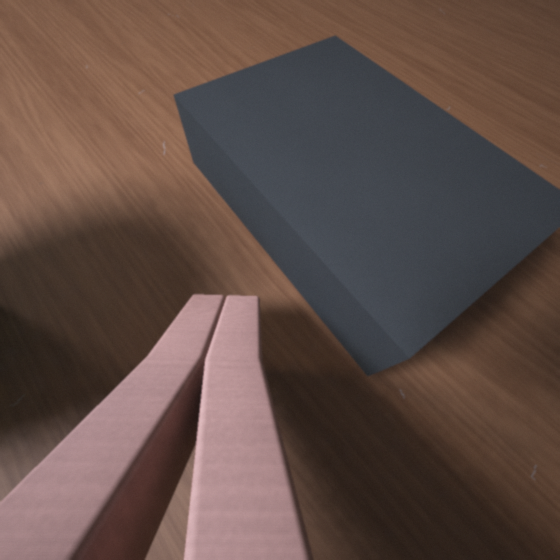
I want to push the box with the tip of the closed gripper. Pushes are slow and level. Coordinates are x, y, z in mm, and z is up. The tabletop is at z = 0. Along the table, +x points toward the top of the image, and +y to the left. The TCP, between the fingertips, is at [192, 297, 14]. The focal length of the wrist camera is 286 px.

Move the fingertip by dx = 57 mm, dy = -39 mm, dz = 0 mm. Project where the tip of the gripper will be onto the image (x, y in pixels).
[337, 184]

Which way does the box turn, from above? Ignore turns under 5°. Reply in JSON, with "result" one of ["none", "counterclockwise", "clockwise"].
{"result": "none"}
